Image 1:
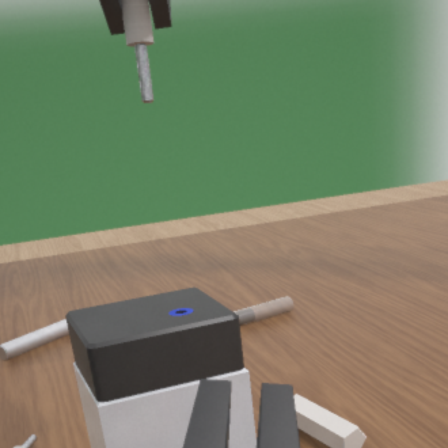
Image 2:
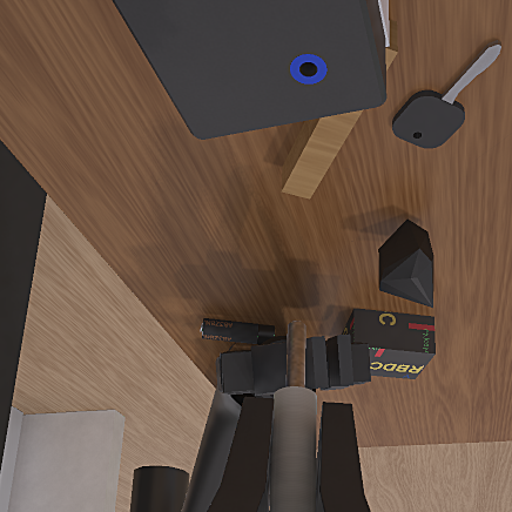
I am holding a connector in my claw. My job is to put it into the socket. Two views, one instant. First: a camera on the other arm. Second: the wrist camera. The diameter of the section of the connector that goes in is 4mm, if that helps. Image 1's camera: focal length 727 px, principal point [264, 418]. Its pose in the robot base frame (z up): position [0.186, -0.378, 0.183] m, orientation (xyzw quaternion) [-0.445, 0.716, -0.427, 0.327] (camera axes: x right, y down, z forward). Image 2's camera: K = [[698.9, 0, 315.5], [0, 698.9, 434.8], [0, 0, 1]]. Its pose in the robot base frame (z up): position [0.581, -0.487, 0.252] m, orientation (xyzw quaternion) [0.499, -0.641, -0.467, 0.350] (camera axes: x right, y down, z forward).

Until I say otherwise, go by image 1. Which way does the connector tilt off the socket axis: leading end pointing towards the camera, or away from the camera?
towards
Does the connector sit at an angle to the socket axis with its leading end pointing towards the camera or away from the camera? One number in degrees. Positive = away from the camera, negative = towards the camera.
-6
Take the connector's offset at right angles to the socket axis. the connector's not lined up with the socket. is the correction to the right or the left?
to the right
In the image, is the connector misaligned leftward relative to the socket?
Yes
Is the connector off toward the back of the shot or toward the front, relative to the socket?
Toward the back
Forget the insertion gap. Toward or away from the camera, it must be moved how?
Toward the camera
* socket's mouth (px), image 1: [181, 312]
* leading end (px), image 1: [148, 102]
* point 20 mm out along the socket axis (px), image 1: [173, 259]
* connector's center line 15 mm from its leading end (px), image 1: [141, 54]
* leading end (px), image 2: [296, 324]
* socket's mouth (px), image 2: [308, 69]
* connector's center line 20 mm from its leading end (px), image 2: [295, 405]
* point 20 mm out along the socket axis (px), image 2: [306, 132]
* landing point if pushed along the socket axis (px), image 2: [304, 63]
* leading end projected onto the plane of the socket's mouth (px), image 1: [178, 311]
